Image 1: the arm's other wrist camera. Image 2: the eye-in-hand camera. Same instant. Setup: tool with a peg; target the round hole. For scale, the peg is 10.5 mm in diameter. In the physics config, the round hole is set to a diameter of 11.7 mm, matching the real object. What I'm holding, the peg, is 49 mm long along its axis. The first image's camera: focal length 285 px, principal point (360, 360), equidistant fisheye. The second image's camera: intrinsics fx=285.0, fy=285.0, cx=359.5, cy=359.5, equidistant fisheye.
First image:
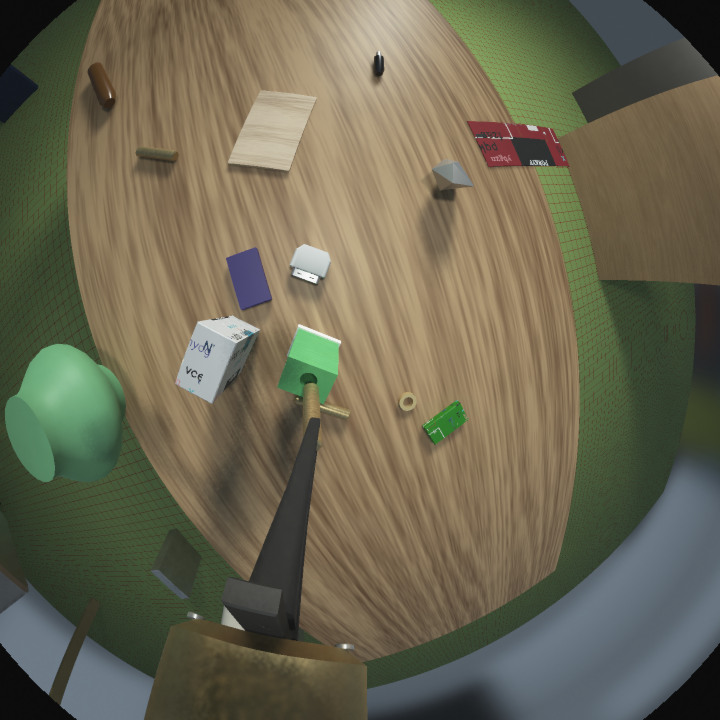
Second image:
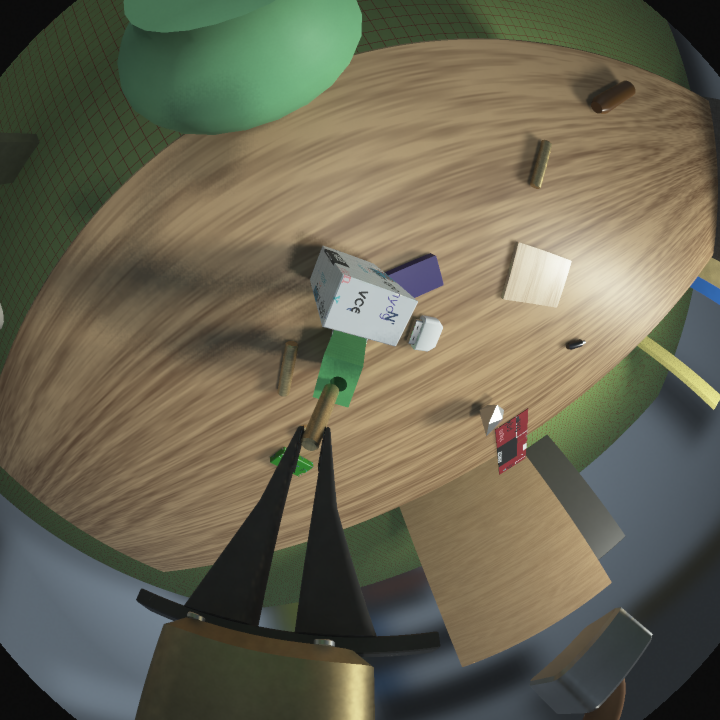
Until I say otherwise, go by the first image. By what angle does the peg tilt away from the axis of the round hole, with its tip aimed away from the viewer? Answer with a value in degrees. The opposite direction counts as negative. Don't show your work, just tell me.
-5

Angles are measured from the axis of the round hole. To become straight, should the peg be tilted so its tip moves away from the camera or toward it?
It should be tilted so its tip moves away from the camera.

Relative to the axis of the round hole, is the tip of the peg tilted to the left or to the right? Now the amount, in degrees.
7° left

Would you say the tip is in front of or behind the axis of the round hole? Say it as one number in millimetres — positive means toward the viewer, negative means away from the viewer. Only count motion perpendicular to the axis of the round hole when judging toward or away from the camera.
-3.8
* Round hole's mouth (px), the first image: (308, 380)
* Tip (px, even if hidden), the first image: (311, 388)
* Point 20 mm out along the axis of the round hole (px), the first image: (305, 398)
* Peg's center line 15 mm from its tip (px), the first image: (311, 403)
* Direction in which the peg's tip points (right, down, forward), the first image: [-0.14, -0.56, 0.81]
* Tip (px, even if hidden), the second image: (331, 388)
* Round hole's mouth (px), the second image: (338, 384)
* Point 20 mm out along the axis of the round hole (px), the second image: (333, 402)
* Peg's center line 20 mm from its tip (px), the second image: (323, 409)
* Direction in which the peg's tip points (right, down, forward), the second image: [0.18, -0.54, 0.82]
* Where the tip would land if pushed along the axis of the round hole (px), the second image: (332, 386)
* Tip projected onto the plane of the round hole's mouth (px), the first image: (311, 385)
